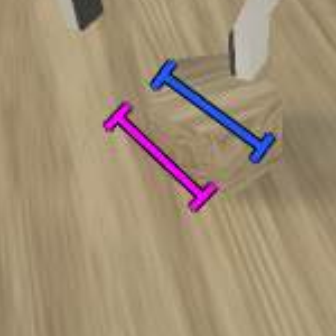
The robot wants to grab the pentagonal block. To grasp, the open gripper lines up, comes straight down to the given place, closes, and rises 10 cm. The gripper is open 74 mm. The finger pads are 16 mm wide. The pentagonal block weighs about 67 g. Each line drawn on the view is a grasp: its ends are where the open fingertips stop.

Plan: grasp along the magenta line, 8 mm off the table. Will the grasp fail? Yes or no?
Yes
